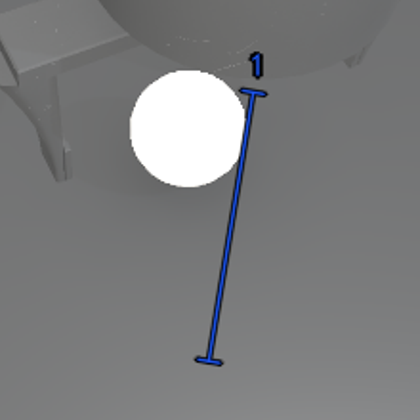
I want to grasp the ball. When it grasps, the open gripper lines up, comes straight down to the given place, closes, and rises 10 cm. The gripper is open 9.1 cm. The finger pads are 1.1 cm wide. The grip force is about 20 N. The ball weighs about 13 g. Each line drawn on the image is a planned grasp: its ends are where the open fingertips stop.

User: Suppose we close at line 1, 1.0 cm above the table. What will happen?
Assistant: A finger catches its edge, and pushes it aside.
